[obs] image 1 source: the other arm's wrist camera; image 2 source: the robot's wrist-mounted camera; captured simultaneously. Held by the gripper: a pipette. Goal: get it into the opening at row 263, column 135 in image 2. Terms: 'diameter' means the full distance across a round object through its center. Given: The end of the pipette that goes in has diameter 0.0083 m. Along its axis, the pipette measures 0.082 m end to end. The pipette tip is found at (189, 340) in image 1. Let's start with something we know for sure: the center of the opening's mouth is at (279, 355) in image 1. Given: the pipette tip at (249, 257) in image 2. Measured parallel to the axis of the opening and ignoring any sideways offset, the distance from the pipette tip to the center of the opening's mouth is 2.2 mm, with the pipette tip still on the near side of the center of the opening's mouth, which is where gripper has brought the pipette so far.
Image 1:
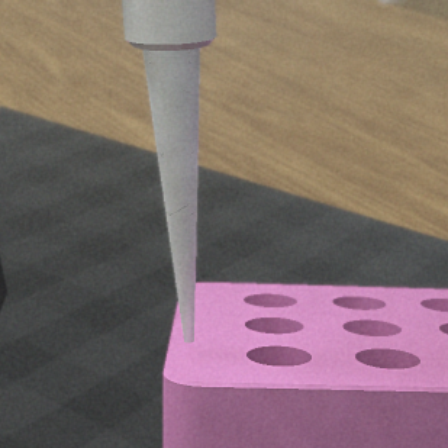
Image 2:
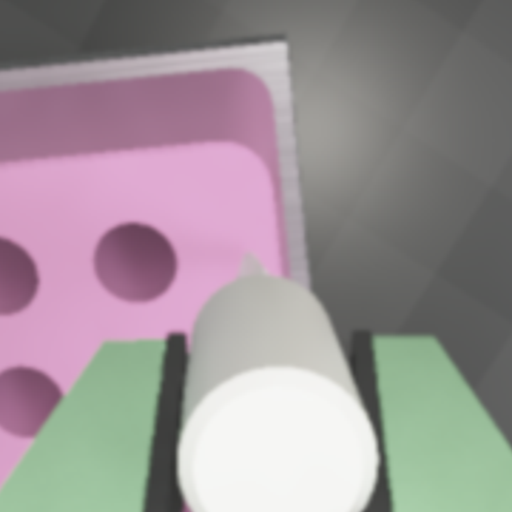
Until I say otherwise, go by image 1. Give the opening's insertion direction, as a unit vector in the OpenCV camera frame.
[-0.04, 0.95, 0.30]
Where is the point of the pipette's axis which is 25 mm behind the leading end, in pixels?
(180, 193)
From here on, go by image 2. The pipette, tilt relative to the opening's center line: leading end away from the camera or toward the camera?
Away
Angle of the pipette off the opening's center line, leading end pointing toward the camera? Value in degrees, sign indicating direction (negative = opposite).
-10
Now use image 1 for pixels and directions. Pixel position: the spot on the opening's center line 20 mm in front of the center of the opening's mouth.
(284, 236)
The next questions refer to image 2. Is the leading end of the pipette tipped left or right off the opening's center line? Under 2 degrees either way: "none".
none
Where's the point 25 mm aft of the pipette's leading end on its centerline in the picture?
(255, 296)
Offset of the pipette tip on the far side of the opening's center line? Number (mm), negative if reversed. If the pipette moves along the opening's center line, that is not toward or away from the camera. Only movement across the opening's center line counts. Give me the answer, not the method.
-4.6
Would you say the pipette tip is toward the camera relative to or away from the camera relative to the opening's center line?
Toward
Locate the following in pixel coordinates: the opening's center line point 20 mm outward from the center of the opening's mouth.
(117, 320)
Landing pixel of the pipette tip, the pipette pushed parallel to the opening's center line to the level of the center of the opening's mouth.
(250, 252)
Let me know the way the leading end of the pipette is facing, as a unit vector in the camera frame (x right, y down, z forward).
[-0.05, -0.35, 0.94]
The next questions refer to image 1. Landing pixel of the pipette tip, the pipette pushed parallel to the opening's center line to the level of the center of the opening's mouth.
(189, 353)
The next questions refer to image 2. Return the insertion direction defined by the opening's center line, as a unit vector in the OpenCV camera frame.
[-0.01, -0.49, 0.87]
